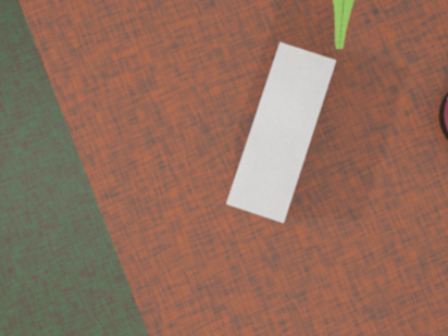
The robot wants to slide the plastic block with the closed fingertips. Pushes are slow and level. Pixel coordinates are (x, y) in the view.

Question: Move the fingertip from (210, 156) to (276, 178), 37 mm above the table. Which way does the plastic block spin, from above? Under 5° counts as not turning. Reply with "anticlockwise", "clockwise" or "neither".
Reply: anticlockwise
